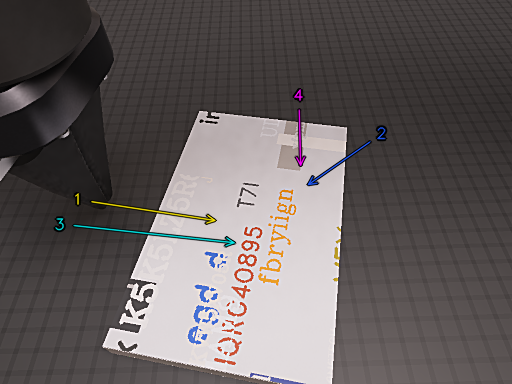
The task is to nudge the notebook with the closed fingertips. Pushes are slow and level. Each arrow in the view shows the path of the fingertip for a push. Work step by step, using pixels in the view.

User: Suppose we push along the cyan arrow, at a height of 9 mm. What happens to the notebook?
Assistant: Center of mass: [248, 222]
Path: [73, 225] to [234, 242]
Looking along the push, its line passes 14 mm right of the center of mass.
Pushing on the right turns it counterclockwise.
Answer: It slides, and turns counterclockwise by about 10° (seen from above).
